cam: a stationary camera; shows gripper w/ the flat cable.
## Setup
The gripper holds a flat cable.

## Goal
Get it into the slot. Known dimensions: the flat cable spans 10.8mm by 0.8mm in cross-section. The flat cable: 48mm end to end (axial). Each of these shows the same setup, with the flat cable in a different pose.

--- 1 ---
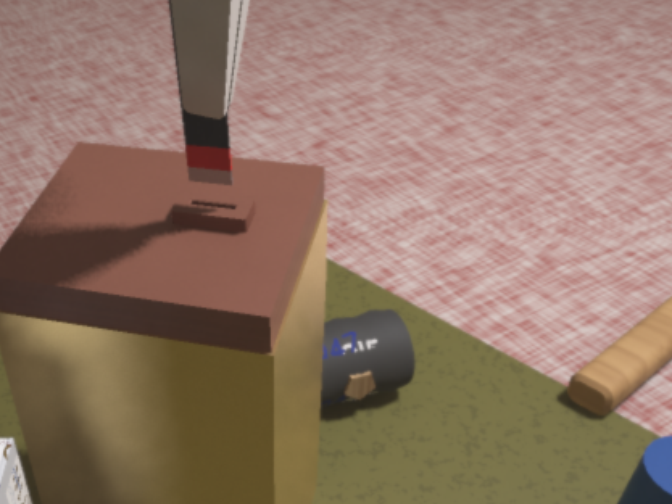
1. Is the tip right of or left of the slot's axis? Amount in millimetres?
0.0 mm
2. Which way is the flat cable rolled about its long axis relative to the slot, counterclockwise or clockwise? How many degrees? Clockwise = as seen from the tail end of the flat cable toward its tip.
0 degrees
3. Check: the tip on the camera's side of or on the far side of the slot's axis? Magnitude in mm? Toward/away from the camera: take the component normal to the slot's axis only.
0.0 mm
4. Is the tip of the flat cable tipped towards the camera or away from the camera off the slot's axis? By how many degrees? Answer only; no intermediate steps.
0 degrees
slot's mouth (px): [212, 204]
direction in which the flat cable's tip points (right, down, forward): [0.07, 0.69, 0.72]
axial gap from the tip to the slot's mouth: 6.4 mm

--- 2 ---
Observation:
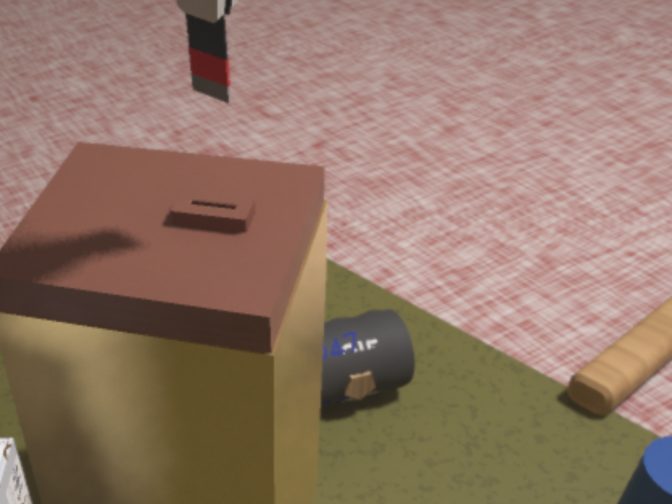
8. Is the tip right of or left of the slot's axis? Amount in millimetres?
right, 2.0 mm
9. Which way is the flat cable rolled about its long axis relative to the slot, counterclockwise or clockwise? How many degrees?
clockwise, 25 degrees
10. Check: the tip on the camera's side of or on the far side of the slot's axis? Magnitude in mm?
camera's side, 0.6 mm
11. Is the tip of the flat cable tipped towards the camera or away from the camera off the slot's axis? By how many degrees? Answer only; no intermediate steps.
0 degrees
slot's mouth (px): [212, 204]
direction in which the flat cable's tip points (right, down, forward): [0.07, 0.69, 0.72]
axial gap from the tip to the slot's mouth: 29.3 mm

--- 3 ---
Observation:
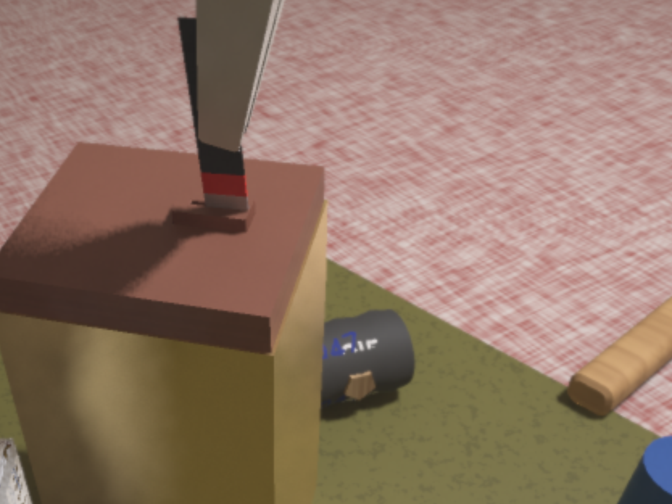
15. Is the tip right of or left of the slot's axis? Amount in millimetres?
right, 3.4 mm
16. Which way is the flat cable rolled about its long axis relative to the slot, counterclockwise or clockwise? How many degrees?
0 degrees
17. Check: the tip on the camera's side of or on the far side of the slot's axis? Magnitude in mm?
camera's side, 2.3 mm
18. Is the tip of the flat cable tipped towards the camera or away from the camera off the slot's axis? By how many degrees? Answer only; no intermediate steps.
away, 1 degree
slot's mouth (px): [212, 204]
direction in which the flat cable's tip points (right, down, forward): [0.11, 0.67, 0.73]
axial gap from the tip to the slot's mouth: 0.3 mm
